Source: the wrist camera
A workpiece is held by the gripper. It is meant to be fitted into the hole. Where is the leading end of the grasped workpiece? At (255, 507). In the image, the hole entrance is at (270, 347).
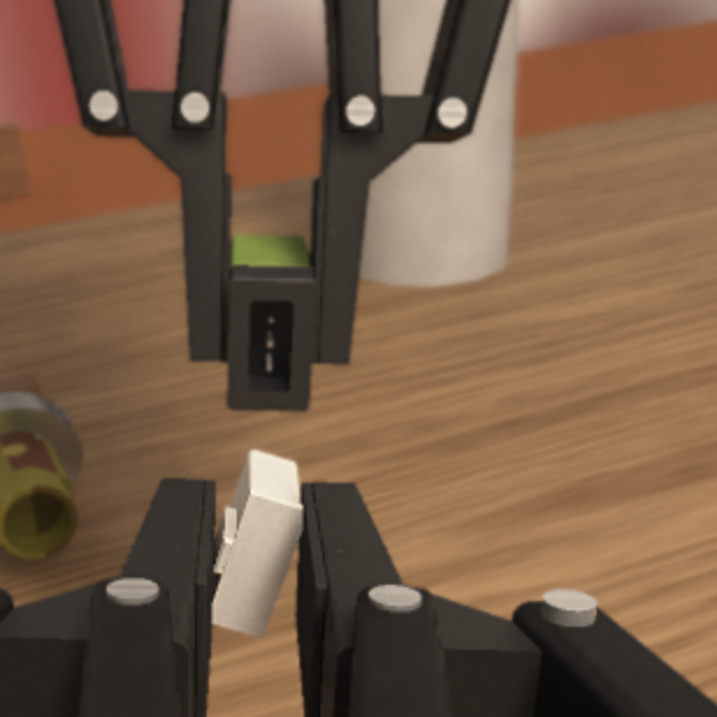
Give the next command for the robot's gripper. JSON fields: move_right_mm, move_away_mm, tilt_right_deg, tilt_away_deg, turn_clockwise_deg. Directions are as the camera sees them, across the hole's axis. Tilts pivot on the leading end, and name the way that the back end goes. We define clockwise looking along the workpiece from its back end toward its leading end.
{"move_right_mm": 3.2, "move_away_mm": -7.0, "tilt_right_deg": 0, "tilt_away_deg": 5, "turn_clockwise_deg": -17}

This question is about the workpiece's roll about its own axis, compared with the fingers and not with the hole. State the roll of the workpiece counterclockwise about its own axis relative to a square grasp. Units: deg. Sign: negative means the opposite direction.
-16.6

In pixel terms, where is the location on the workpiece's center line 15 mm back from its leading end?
(256, 548)

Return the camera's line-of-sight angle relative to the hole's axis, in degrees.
17.0

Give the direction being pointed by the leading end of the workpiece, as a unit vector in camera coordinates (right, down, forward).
[0.02, -0.35, 0.93]

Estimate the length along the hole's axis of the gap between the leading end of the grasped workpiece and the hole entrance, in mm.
50.3

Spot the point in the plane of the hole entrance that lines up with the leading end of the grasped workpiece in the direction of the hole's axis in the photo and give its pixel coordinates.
(253, 386)
